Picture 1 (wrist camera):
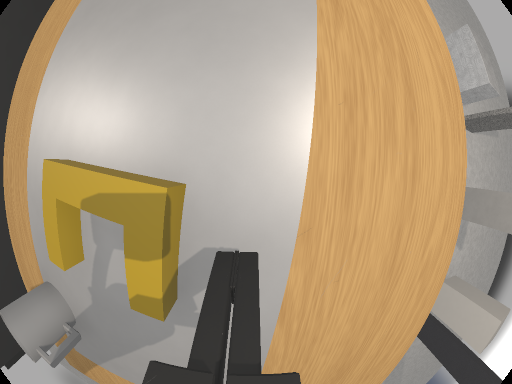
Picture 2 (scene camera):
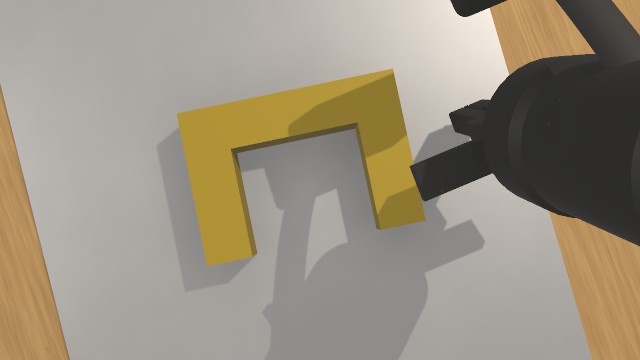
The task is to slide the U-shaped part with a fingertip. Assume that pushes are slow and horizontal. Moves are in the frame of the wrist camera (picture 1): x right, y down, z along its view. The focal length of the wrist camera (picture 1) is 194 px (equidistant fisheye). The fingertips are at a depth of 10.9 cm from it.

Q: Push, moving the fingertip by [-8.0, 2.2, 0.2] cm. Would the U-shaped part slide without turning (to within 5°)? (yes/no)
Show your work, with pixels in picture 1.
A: The push goes from [237, 259] to [130, 276].
In picture 1, it goes mostly left.
The center of mass is at [96, 218].
The push's line passes below the center of mass.
Pushing left, below the center of mass, turns it clockwise.
Answer: no
